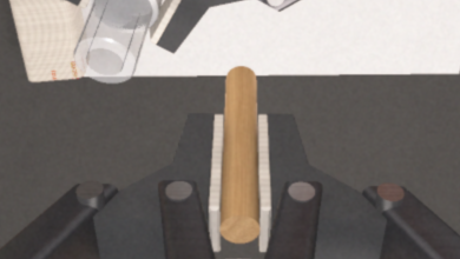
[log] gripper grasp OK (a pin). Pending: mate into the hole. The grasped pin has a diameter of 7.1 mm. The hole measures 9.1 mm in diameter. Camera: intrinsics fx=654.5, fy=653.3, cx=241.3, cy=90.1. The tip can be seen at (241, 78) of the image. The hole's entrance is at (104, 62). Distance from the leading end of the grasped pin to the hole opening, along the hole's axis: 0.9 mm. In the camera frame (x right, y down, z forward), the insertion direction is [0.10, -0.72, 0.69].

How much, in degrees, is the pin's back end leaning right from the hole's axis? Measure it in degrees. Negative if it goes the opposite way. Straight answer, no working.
2
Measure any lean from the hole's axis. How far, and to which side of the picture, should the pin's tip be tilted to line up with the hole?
2° to the right
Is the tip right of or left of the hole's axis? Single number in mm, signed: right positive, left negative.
32
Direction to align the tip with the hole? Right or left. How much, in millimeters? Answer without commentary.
left, 32 mm
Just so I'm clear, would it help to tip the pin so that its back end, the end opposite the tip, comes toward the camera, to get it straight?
No
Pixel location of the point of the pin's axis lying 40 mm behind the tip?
(240, 197)
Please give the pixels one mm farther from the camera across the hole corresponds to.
2.9
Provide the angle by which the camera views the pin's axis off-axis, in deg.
34°
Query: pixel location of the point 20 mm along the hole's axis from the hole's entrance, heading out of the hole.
(82, 125)
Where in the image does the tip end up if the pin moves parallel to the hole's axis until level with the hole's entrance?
(241, 75)
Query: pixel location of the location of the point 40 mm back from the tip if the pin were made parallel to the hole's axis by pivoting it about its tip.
(220, 223)
